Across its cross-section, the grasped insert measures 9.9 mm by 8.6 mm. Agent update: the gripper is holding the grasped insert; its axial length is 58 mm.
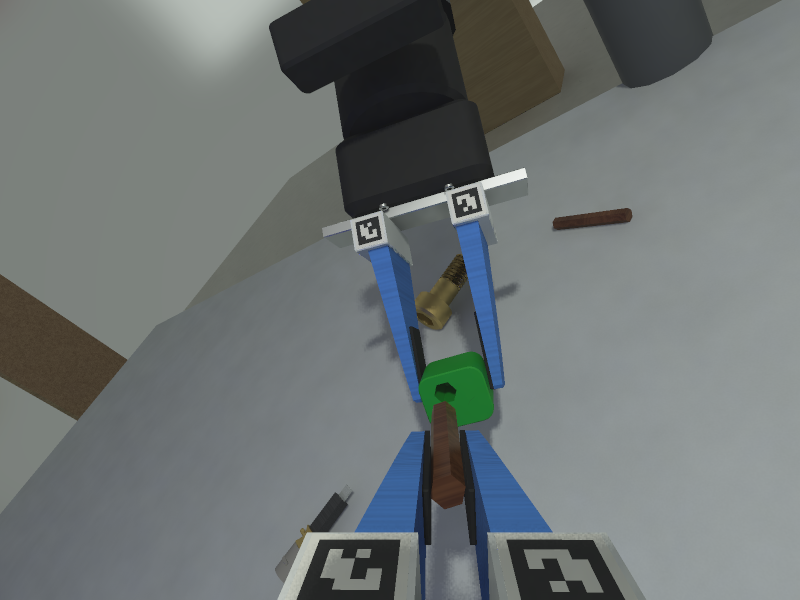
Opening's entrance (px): (445, 392)
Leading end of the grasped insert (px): (443, 413)
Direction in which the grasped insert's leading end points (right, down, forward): [0.08, -0.11, 0.99]
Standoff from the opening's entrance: 2.33 cm
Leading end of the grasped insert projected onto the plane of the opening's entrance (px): (448, 389)
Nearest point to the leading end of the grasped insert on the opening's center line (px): (440, 416)
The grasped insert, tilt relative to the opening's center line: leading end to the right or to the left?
Left
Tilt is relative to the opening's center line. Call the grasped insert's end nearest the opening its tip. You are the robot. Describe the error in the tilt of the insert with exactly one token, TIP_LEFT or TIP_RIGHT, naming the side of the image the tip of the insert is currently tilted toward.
TIP_LEFT
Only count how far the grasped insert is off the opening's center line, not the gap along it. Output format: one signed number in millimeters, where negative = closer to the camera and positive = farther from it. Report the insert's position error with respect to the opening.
-1.7
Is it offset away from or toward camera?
Toward
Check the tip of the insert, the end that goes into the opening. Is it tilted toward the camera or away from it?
Away from it
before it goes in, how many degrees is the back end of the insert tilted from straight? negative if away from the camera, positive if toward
+6°
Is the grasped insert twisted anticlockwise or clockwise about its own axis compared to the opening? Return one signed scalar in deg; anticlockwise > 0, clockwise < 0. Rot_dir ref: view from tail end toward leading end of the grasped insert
+2
